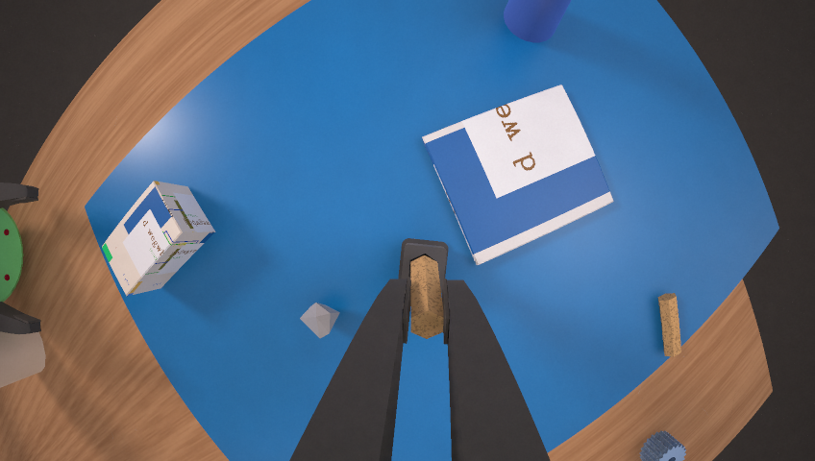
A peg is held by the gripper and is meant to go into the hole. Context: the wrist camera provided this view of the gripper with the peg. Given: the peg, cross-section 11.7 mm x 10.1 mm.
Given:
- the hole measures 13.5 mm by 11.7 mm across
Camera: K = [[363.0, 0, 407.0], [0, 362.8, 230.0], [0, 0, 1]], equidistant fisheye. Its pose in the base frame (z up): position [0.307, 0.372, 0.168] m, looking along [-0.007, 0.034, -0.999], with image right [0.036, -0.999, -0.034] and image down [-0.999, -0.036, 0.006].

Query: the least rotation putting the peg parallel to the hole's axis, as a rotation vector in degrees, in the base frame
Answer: [-2, 25, 0]
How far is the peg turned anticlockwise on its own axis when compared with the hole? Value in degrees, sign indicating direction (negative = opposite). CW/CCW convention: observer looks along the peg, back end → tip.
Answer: +4.9
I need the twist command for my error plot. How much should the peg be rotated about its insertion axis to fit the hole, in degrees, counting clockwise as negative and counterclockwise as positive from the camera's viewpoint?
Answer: -4.9°
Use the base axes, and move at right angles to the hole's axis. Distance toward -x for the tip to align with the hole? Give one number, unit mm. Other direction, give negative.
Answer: +1
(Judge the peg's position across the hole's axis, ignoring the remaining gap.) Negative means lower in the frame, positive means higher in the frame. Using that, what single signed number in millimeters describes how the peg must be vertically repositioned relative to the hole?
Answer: -1 mm
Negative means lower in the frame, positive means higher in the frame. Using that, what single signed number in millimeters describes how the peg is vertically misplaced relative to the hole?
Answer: +1 mm
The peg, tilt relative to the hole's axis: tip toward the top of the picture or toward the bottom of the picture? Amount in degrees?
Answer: 24.7° up
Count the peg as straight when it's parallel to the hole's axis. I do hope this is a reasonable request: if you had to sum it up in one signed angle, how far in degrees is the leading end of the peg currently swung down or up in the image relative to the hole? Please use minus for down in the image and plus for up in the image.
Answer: +24.7°
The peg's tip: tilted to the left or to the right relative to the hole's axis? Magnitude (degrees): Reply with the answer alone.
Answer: 1.3° left
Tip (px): [424, 268]
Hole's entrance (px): [423, 269]
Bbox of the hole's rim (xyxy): [408, 254, 438, 284]
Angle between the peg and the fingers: 5.6°
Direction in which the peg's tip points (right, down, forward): [0.01, -0.42, 0.91]
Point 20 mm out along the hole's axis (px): [424, 275]
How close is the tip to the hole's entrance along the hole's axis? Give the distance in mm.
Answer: Can't tell exactly from nearly end-on: probably 6 to 22 mm. A side view would settle it.
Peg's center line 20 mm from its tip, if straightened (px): [424, 275]
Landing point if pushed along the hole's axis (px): [423, 266]
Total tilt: 24.8°
